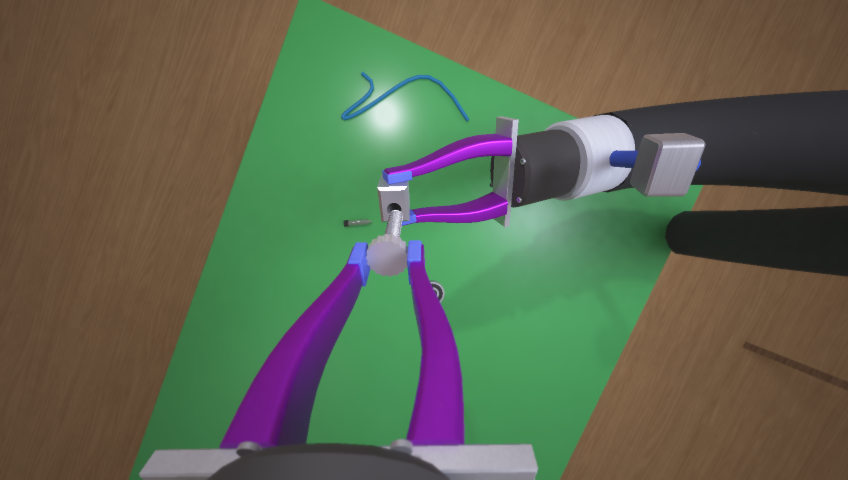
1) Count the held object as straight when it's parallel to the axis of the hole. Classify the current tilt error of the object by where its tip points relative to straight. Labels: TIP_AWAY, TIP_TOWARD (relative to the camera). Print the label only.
TIP_TOWARD

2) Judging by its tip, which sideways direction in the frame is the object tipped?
Right

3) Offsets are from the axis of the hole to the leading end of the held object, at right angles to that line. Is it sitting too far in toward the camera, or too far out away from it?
Too far in toward the camera

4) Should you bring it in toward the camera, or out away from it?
Out away from it

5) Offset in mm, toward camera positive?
3 mm

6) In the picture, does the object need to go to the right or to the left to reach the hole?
It needs to go to the left.
